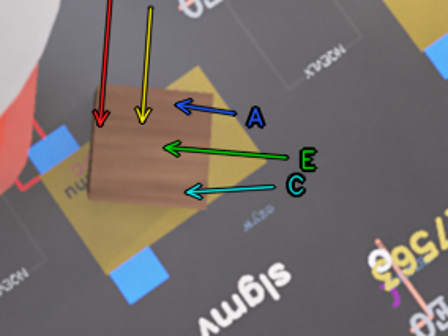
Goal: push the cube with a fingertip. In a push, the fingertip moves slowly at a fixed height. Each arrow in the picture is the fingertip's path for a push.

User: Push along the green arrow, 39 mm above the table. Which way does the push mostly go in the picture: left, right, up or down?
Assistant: left

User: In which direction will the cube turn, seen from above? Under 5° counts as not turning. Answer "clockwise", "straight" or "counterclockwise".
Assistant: straight
